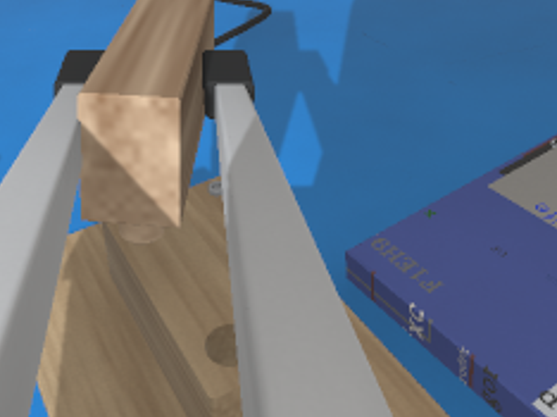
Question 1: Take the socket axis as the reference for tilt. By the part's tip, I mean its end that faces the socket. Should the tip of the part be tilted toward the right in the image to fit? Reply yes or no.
yes
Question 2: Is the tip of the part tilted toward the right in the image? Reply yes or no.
no
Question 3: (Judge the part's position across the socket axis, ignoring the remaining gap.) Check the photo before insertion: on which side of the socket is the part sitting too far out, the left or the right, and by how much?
The left, 2.0 mm
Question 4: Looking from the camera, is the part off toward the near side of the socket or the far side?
Far side
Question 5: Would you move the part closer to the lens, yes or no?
Yes
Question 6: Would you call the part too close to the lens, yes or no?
No
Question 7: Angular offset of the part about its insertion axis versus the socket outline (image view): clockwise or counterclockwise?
clockwise
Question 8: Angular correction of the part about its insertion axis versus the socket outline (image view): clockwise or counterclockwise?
counterclockwise
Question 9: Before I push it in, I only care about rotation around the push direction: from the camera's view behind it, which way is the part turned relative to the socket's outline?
Clockwise
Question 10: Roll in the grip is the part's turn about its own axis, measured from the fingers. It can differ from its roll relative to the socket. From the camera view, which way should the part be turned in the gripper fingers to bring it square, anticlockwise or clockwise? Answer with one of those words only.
anticlockwise
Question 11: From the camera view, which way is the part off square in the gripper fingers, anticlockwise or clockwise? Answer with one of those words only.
clockwise
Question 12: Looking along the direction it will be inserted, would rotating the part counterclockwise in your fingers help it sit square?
Yes
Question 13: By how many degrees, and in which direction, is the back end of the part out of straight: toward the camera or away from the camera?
5°, away from the camera
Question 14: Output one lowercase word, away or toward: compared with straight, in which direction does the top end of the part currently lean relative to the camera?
away
